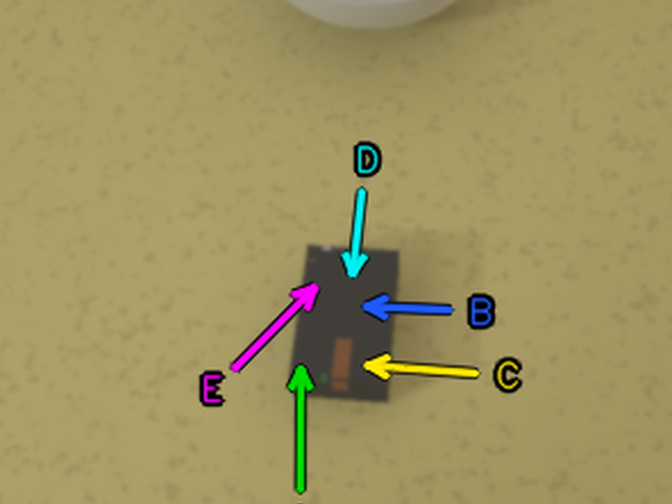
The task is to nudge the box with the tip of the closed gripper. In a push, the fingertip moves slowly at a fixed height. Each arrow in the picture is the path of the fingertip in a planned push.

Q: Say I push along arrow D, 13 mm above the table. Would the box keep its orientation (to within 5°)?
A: Yes
